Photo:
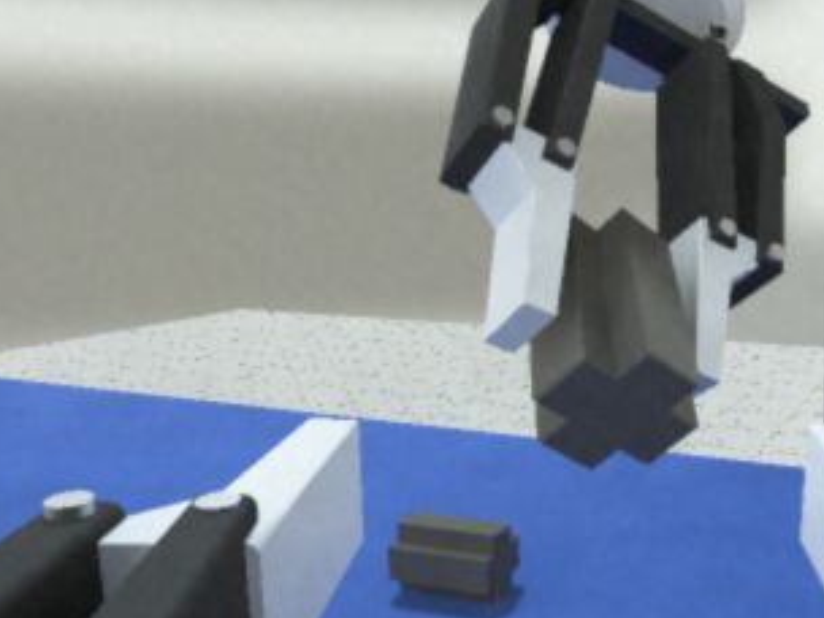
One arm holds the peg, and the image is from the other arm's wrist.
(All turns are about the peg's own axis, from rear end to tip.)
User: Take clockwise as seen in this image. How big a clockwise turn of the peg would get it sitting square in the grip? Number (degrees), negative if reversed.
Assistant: -12
